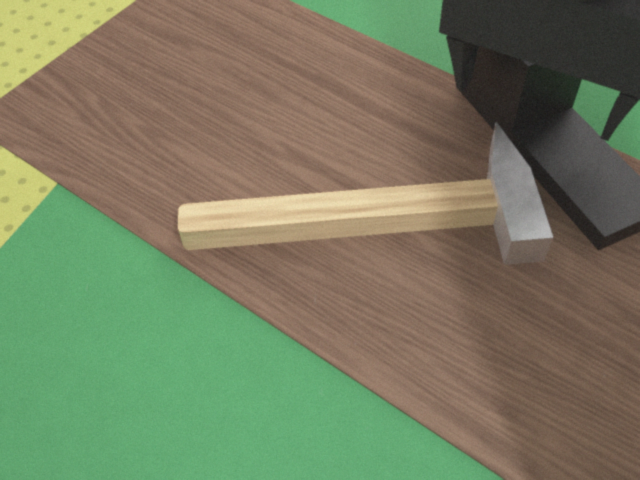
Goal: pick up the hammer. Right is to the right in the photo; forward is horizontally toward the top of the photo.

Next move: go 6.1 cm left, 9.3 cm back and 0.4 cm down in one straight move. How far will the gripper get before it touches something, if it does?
All the way
